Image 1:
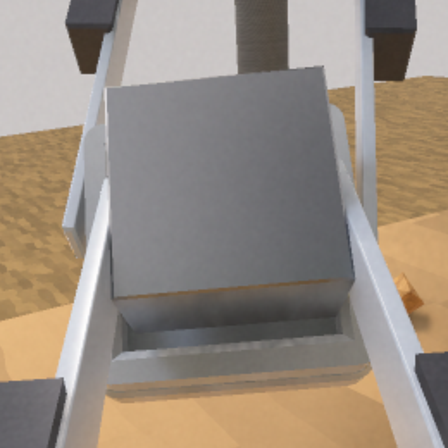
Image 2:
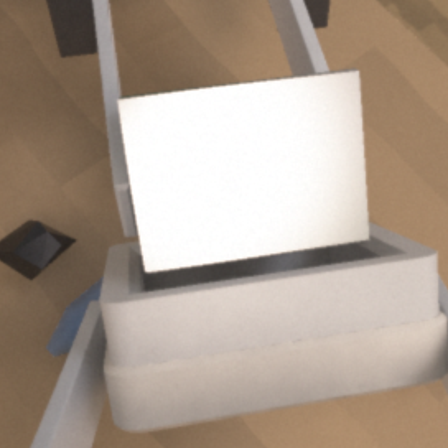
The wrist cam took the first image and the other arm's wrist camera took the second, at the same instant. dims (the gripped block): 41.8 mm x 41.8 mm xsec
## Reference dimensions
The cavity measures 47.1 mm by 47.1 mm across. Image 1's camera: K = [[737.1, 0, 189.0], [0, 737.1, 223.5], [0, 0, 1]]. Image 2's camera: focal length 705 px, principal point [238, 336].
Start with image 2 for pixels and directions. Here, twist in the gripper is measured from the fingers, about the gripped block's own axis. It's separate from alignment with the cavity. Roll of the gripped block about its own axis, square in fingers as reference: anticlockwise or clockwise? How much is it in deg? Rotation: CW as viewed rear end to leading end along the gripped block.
1 degree anticlockwise
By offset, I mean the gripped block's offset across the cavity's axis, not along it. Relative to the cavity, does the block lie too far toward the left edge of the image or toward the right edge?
It lies too far toward the left edge.
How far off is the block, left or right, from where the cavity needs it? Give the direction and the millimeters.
1 mm left
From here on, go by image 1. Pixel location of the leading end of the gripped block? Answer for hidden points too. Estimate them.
[226, 231]
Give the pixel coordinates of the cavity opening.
[222, 235]
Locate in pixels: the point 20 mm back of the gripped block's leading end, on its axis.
[224, 198]
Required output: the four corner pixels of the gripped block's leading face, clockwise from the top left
[130, 155], [308, 138], [332, 315], [138, 331]
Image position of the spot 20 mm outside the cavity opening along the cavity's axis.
[219, 203]
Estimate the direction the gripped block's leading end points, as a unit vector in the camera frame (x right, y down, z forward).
[0.07, 0.33, 0.94]
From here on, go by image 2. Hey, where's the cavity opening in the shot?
[248, 249]
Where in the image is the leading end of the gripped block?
[242, 240]
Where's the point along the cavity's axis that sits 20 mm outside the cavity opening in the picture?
[237, 152]
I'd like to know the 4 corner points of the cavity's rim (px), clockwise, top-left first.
[137, 246], [326, 219], [393, 252], [139, 290]
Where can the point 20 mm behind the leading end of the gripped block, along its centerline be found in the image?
[231, 142]
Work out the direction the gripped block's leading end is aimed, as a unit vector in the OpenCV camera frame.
[0.12, 0.94, 0.31]
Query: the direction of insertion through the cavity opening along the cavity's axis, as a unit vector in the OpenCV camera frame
[0.12, 0.94, 0.31]
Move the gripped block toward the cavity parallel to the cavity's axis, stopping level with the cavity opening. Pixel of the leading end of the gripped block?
[243, 249]
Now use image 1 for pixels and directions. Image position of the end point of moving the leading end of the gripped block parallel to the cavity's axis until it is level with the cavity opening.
[226, 234]
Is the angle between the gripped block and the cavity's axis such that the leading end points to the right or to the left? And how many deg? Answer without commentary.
0 degrees
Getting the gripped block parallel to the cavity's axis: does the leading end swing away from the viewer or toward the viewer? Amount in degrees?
0 degrees
